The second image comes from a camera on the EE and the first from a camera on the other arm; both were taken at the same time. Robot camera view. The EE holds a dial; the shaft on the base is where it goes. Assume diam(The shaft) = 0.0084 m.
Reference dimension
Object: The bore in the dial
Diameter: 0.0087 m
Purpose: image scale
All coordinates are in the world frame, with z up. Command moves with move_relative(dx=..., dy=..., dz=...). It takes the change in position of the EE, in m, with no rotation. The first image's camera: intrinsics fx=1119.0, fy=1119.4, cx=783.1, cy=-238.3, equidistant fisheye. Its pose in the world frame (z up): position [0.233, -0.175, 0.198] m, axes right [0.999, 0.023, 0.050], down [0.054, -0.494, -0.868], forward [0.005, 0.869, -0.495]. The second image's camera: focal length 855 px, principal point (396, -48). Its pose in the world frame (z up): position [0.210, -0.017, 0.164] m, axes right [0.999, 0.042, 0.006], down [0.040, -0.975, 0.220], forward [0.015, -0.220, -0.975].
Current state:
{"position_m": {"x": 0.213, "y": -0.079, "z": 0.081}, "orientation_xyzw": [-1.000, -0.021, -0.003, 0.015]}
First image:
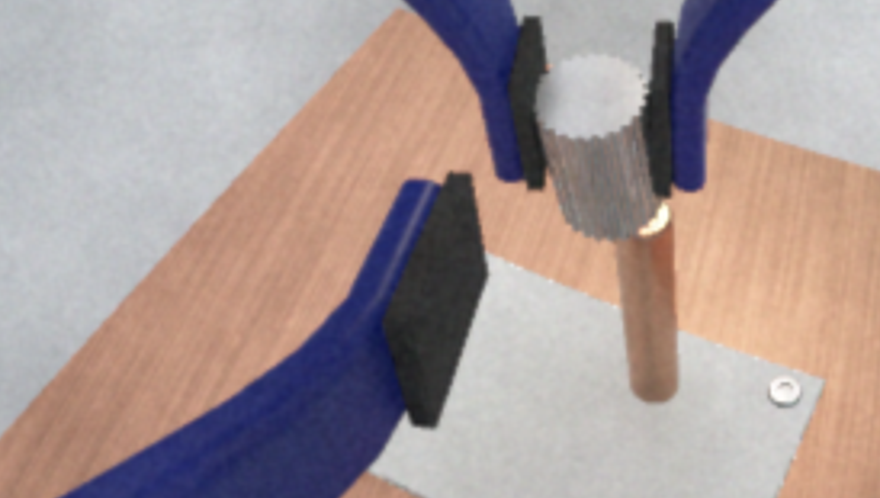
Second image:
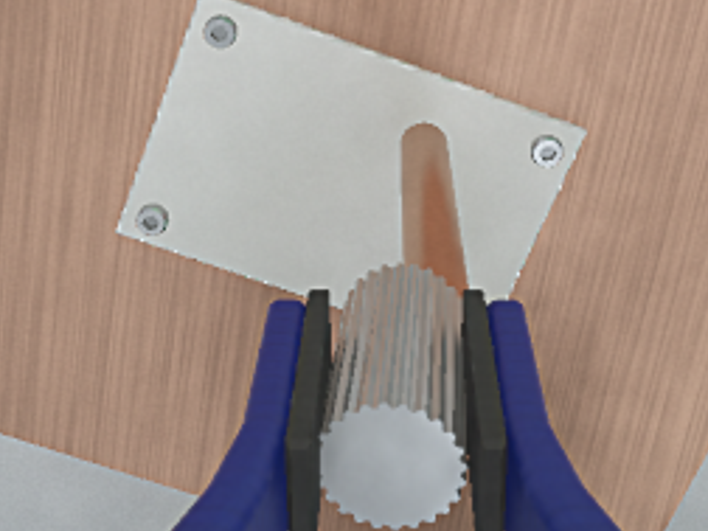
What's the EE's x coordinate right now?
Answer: 0.213 m
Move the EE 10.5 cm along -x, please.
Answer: move_relative(dx=-0.105, dy=0.000, dz=0.000)
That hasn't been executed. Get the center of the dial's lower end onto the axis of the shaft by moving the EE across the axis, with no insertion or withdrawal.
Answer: move_relative(dx=0.004, dy=-0.001, dz=0.000)
